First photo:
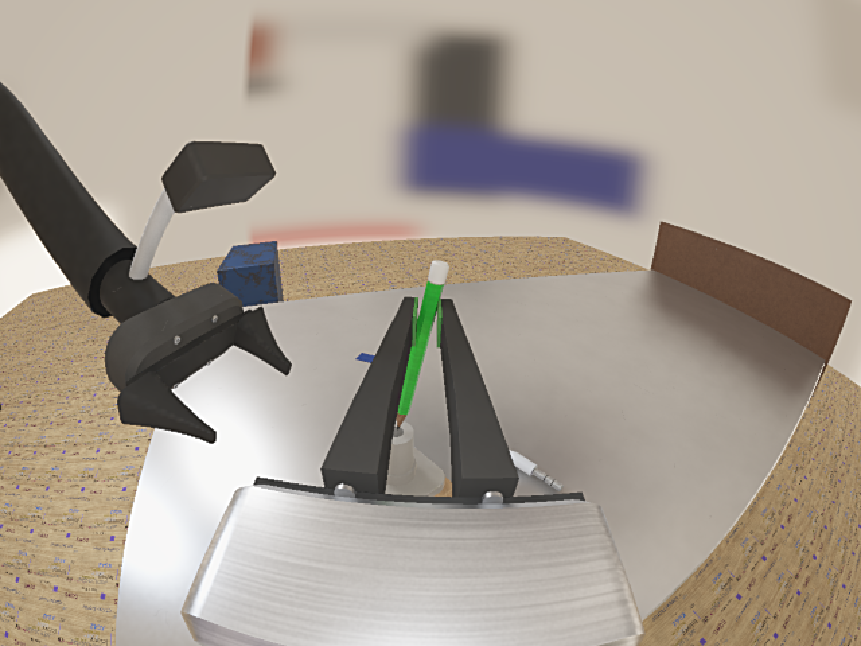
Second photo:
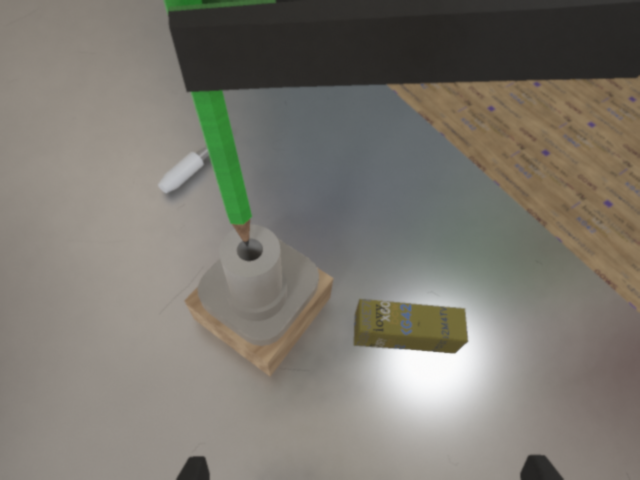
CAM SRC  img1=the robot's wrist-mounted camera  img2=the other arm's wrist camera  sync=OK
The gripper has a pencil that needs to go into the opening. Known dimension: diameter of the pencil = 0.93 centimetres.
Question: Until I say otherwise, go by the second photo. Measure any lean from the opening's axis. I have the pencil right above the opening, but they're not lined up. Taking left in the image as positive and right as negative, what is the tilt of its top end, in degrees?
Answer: 3°
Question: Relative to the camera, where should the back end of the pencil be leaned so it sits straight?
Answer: Toward the camera
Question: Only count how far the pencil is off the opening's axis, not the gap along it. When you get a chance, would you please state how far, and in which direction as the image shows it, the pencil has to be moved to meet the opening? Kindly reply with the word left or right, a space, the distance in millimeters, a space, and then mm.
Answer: right 0.7 mm
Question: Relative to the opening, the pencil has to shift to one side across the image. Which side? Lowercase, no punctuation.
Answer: right
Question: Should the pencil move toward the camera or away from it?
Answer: toward
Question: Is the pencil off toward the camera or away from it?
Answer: away
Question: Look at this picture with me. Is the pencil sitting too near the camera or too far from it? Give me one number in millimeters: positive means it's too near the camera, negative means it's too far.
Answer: -1.0 mm
